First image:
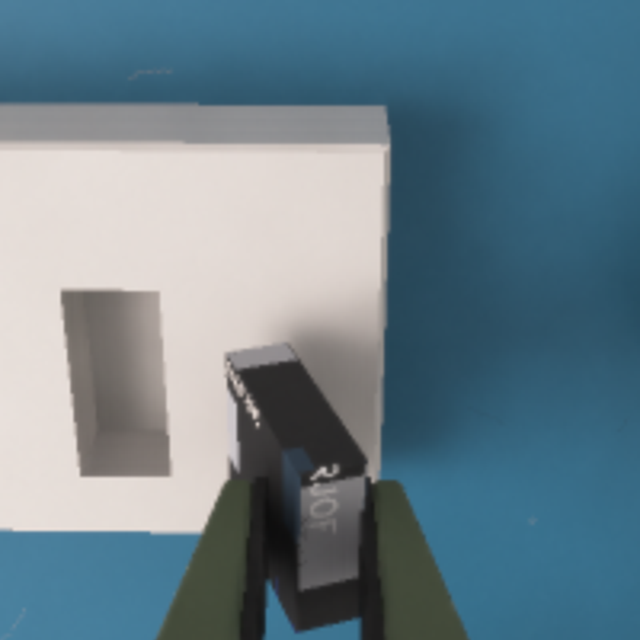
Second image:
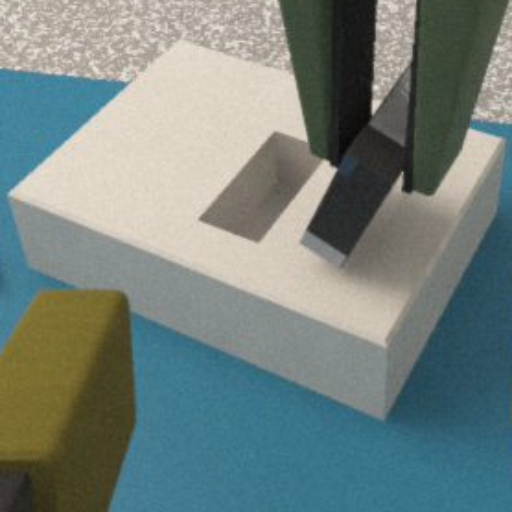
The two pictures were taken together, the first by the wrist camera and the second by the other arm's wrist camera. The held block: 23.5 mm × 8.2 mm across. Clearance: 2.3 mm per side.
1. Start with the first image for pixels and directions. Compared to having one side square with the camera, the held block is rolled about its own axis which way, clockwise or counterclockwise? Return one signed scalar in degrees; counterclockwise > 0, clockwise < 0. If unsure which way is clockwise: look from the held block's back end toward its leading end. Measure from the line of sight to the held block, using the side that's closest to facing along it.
-24.0
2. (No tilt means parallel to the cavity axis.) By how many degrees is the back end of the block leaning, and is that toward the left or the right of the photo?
21.5°, toward the right.
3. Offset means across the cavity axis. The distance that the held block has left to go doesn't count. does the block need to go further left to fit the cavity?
yes
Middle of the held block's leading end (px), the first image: (256, 423)
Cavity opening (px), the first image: (118, 387)
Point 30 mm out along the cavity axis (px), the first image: (73, 508)
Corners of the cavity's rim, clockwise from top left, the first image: (59, 289), (159, 290), (171, 477), (80, 476)
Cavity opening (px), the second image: (267, 183)
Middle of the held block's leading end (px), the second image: (350, 209)
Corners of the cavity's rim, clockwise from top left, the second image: (274, 130), (331, 149), (258, 243), (197, 220)
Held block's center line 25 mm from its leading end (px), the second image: (397, 128)
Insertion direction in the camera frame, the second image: [0.01, 0.77, 0.63]
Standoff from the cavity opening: 0.41 cm
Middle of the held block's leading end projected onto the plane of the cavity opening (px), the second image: (350, 226)
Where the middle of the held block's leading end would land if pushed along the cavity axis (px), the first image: (258, 408)
